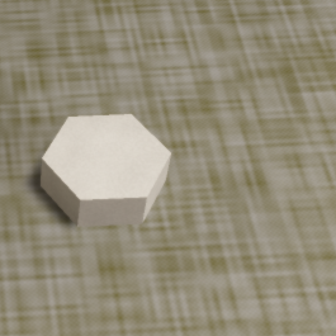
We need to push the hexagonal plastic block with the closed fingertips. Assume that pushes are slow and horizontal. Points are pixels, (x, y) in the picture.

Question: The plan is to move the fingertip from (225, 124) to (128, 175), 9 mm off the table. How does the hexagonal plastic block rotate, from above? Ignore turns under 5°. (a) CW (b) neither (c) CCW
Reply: a
